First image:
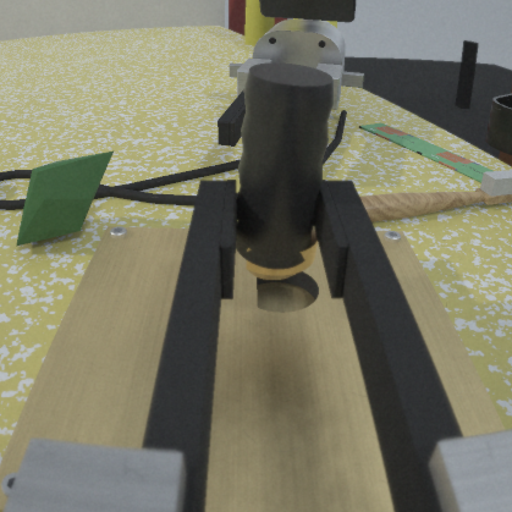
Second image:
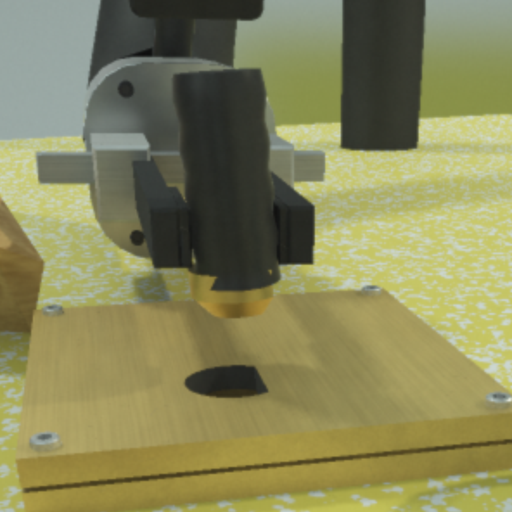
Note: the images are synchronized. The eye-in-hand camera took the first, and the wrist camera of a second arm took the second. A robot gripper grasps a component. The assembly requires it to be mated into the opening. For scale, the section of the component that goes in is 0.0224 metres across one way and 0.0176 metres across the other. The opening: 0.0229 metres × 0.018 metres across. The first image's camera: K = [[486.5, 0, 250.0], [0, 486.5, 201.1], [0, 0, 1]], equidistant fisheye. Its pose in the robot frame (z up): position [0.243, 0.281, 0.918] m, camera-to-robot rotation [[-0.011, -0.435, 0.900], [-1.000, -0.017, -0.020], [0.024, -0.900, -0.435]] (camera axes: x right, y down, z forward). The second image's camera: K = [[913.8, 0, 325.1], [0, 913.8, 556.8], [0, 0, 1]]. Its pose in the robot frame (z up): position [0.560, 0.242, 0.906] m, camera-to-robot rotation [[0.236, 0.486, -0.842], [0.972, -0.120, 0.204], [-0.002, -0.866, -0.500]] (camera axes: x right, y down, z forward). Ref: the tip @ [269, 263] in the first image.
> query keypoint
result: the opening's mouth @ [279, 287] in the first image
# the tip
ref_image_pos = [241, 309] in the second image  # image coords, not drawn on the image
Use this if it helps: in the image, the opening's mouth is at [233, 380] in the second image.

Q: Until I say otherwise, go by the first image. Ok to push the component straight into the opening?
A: Not yet. Tilt the component's rear end 3° to the left, pivoting on its tip. Move the component 3 mm to the right and 9 mm away from the viewer. Then slide it straight in.
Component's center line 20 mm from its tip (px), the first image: [277, 194]
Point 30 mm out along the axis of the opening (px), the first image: [285, 193]
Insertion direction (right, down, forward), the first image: [-0.02, 0.90, 0.44]
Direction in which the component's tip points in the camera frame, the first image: [-0.08, 0.89, 0.45]
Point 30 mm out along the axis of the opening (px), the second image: [226, 247]
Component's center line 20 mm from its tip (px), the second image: [232, 219]
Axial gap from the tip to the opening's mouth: 14 mm
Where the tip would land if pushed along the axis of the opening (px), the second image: [244, 367]
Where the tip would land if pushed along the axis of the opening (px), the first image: [267, 306]
